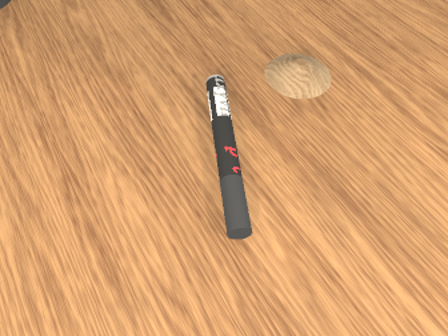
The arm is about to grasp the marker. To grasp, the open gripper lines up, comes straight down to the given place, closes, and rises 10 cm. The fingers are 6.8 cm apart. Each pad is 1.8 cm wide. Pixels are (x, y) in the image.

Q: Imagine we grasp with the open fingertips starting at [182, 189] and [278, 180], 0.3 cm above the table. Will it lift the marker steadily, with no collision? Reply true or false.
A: true
